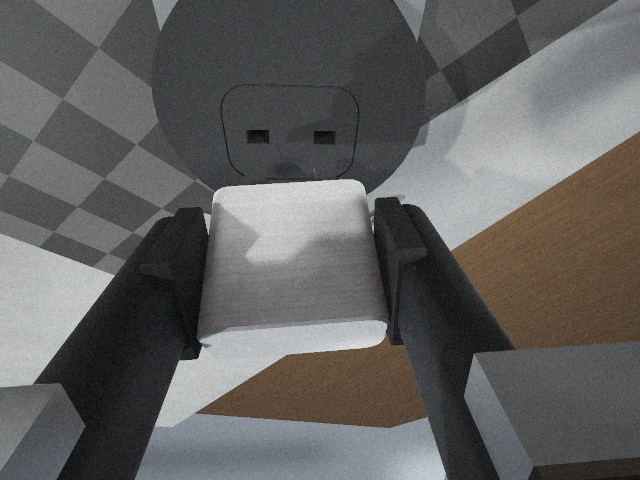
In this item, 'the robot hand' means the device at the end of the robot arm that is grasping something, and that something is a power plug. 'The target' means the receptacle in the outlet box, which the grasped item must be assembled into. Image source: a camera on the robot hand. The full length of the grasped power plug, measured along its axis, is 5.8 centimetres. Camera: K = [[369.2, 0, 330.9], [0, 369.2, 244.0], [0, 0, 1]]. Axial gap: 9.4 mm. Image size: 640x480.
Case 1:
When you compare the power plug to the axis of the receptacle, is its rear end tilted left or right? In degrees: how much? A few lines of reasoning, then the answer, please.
Tip at (290, 167)
50 mm back along its center line: (295, 309)
If it were straight, that would be at (289, 296)
The difference has a component of 5.6 px right
At about 4.17 px/mm, that's 5.6 / 4.17 = 1.3 mm
Its rear end leans asin(1.3 / 50) = 1° that way, so its tip points left
So: 1 degree right
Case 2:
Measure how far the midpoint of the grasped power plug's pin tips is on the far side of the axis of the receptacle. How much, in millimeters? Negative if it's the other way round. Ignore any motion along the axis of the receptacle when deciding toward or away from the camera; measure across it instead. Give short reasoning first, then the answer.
Tip at (290, 167), receptacle at (291, 137)
Gap along the axis ≈ 9.4 mm
Pushed straight in, it lands at (290, 150)
Its miss has a component of 13.6 px farther from the camera
Scale that way ≈ 2.59 px/mm
Offset = 13.6 / 2.59 = 5.3 mm
So: 5.3
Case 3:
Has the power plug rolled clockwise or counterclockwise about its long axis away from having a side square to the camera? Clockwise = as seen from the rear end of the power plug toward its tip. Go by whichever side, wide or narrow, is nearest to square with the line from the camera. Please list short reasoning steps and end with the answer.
Across its tip, its midline runs from (246, 170) to (333, 165)
Square to the camera, that would run from (245, 168) to (333, 166)
So it's rolled about 3° counterclockwise
So: Counterclockwise
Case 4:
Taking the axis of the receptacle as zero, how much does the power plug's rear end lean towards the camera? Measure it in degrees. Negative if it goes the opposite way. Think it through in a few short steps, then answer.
If it were straight, the power plug would be seen about 36° from end-on
It's seen about 44° from end-on
Its rear end leans 44 - 36 = 8° farther from the camera, so its tip points closer to the camera
So: -8
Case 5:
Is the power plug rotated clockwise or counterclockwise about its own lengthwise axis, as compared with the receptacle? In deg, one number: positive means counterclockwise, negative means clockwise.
4
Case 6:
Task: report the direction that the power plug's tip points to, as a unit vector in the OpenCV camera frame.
[-0.09, -0.82, 0.56]
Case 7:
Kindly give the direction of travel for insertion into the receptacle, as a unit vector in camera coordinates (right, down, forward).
[-0.07, -0.74, 0.67]
